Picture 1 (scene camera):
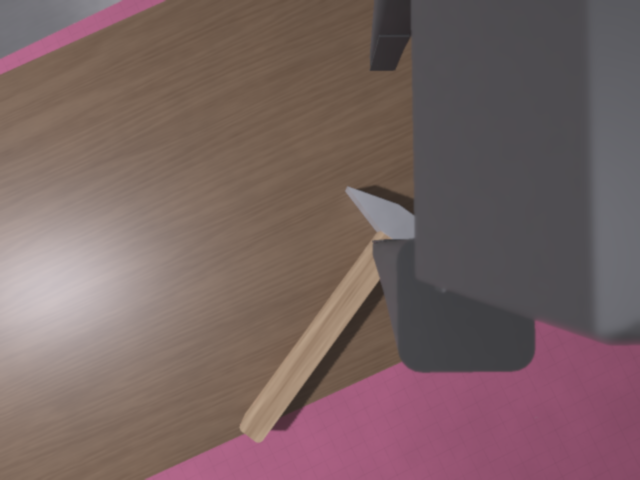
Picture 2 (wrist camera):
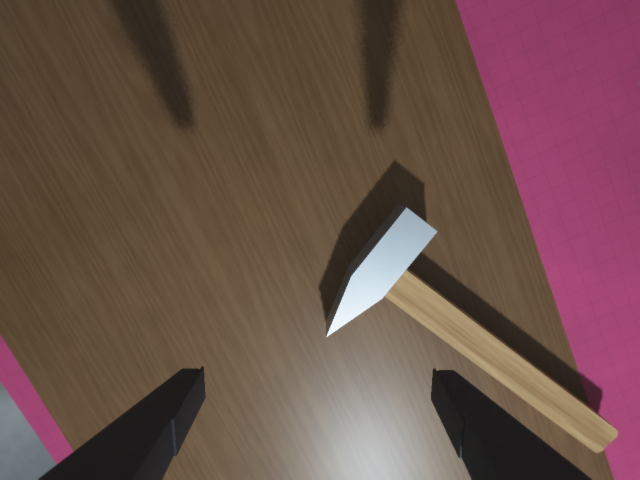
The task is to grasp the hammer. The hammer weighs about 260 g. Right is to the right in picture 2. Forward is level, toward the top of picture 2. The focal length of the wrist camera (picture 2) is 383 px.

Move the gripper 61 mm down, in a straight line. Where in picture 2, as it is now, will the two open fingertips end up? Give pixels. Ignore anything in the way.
(238, 318) and (398, 319)

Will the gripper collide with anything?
No.

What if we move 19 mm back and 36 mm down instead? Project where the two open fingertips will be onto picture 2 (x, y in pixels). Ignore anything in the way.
(229, 375) and (407, 377)

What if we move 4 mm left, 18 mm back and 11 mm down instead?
(206, 407) and (412, 408)
